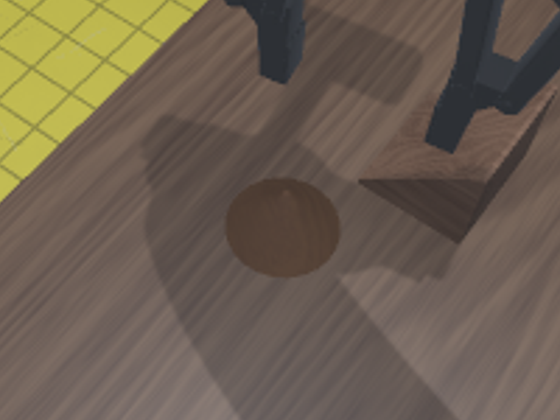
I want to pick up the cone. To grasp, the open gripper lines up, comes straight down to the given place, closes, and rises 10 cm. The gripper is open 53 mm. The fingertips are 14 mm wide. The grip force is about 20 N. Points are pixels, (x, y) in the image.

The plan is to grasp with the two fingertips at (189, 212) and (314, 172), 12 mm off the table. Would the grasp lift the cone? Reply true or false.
false
